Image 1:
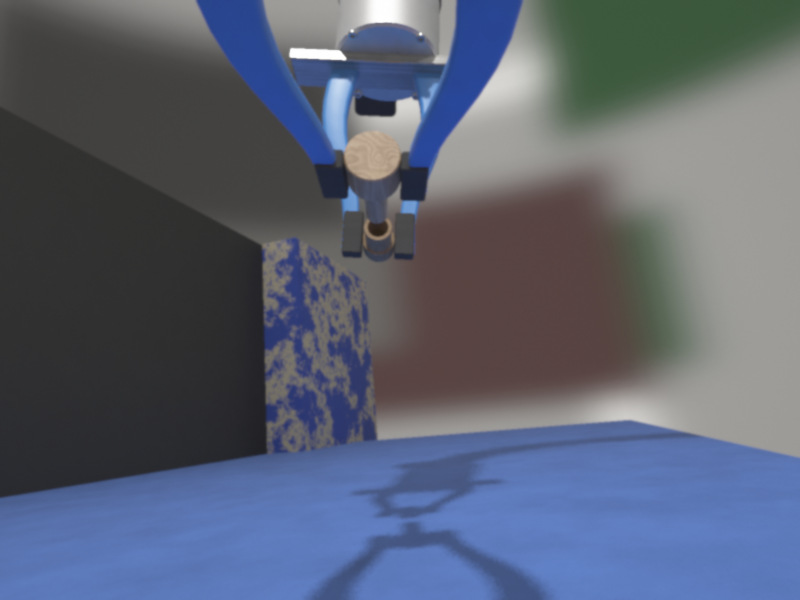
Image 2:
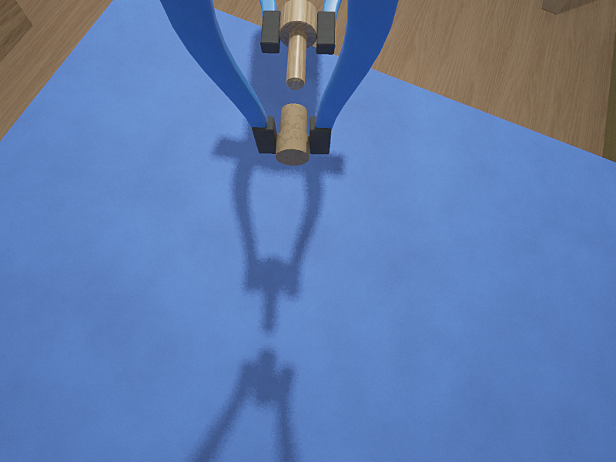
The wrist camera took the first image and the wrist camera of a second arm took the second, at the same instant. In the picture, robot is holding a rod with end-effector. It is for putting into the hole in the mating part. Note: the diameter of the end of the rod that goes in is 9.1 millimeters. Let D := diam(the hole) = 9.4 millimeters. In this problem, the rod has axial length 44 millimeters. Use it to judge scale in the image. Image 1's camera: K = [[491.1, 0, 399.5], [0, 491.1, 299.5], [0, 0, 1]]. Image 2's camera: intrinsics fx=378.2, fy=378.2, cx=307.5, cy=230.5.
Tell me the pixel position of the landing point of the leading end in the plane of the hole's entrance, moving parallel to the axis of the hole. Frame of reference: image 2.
(294, 113)

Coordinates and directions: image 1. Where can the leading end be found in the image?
(377, 214)

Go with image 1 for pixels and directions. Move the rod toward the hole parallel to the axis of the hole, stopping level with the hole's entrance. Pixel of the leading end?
(377, 229)

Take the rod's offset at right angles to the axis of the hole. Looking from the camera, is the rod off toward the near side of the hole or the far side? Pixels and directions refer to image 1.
Near side

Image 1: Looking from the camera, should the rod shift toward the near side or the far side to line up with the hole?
Far side

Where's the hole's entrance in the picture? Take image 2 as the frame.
(294, 111)

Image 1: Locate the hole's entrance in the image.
(377, 227)

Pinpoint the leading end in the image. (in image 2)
(295, 85)

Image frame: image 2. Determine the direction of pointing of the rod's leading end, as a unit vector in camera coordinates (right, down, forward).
[-0.04, 0.95, -0.29]

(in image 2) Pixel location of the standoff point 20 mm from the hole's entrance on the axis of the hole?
(295, 76)

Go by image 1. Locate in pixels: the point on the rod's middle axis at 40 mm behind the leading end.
(372, 162)

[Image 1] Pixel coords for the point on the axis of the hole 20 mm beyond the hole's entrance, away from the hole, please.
(377, 206)

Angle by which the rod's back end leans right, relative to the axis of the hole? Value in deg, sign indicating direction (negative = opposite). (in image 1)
-1

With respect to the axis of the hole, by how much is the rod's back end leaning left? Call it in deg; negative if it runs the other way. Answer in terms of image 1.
1

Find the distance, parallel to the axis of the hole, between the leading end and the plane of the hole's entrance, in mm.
15.5 mm

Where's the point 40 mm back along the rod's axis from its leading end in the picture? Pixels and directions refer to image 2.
(298, 20)

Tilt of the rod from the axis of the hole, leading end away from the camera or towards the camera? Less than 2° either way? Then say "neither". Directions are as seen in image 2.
neither
